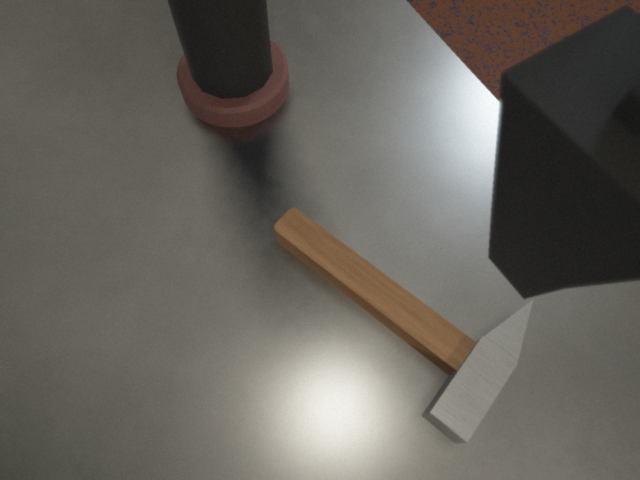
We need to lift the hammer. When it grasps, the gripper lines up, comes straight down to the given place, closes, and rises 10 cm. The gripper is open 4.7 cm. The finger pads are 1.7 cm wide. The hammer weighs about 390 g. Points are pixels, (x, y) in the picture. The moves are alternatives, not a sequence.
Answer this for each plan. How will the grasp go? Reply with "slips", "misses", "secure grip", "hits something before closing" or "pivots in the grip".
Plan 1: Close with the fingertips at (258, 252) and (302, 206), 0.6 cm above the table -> pivots in the grip
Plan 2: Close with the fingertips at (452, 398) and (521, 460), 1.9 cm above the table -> hits something before closing
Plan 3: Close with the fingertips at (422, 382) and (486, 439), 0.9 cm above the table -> secure grip
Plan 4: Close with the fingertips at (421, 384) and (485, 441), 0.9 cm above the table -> secure grip
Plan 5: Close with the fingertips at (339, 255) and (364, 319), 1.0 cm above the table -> hits something before closing
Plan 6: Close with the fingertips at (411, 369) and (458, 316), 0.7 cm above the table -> secure grip
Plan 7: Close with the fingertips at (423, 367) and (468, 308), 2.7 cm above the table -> misses
